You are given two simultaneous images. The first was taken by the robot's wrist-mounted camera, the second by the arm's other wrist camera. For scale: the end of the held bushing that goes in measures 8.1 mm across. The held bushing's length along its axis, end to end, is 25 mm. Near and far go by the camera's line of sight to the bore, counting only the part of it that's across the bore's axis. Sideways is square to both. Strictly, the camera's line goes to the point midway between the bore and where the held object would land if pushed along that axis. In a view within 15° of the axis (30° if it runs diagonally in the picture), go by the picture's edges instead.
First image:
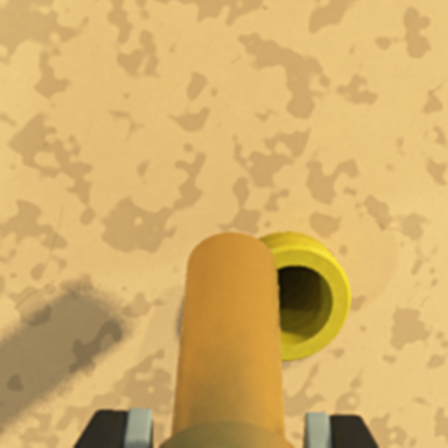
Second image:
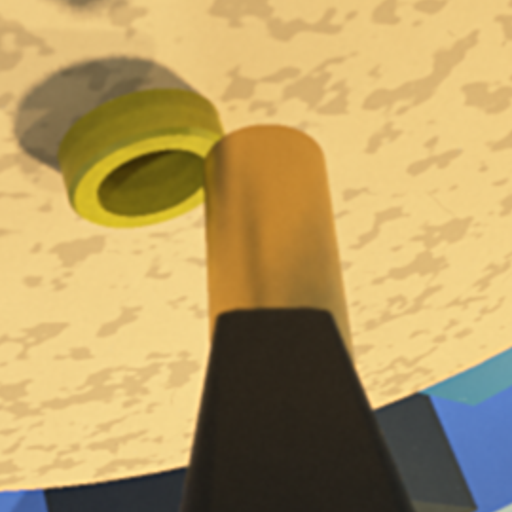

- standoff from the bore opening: 4.9 mm
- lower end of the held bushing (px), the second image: (264, 167)
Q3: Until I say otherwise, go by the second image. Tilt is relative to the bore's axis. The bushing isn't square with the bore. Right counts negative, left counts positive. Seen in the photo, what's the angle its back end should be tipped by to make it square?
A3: -12°
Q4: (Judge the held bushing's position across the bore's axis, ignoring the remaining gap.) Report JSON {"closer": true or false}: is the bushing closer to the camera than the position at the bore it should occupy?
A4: {"closer": true}
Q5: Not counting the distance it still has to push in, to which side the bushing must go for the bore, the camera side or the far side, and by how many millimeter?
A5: To the far side, 5.4 mm.
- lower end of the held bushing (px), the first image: (231, 269)
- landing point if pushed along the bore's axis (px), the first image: (222, 249)
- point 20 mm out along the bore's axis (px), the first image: (356, 417)
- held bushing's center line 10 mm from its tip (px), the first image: (230, 347)
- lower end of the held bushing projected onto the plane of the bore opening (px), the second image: (241, 109)
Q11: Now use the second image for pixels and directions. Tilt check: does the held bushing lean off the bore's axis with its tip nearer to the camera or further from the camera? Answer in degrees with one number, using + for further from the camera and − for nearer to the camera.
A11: 14
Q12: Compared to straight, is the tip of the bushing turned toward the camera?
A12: No
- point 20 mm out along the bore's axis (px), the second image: (236, 449)
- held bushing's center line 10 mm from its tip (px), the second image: (275, 290)
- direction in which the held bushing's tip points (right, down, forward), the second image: [0.00, -0.67, 0.75]
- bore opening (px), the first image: (291, 305)
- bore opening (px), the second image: (153, 183)
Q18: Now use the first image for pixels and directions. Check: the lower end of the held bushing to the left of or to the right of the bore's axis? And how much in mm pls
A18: left, 3.4 mm
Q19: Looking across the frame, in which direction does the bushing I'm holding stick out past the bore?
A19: To the left.
